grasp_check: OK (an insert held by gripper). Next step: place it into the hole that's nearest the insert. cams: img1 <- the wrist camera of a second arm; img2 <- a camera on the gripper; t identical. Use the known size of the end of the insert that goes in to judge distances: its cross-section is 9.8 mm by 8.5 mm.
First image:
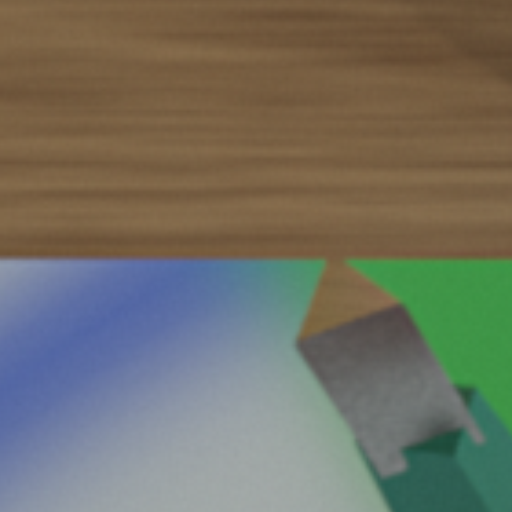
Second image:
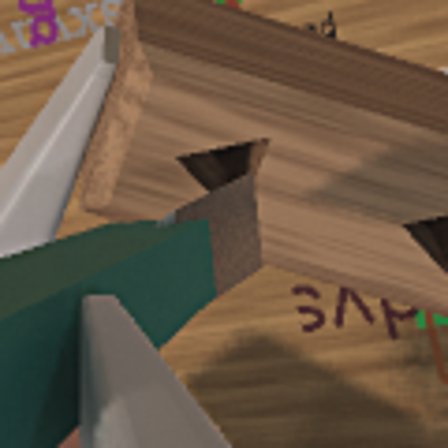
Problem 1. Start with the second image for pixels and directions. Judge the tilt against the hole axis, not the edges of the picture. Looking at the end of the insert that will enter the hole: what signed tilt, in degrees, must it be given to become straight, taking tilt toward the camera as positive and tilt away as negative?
15°

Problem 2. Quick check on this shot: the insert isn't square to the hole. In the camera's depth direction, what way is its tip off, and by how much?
Away from the camera, 15°

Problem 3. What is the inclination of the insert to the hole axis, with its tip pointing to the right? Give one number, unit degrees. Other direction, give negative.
23

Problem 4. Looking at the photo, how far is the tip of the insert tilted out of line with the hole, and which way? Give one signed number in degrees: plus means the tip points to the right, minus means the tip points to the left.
23°

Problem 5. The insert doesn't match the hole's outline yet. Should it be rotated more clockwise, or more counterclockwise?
It should be rotated more clockwise.

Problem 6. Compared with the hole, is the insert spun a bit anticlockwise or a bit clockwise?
anticlockwise

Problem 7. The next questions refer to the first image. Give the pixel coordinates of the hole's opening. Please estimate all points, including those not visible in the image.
(351, 187)

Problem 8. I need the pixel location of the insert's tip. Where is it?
(341, 297)

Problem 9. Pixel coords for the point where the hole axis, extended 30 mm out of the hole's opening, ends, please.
(317, 424)

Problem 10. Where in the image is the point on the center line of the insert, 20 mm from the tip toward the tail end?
(424, 430)

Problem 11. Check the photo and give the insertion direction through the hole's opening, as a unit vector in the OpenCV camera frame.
[0.00, -0.80, -0.60]

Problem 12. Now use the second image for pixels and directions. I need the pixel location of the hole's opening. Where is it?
(228, 173)

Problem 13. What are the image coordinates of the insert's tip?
(233, 219)

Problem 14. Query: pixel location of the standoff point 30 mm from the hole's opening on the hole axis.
(255, 288)

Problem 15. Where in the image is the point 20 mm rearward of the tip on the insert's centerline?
(152, 264)

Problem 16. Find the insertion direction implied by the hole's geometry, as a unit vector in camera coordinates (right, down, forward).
[0.02, -0.40, 0.91]

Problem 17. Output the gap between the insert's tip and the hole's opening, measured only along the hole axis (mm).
12.4

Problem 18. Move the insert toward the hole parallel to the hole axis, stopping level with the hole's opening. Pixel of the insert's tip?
(223, 176)

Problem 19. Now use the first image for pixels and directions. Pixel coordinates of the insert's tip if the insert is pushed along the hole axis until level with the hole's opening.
(357, 191)
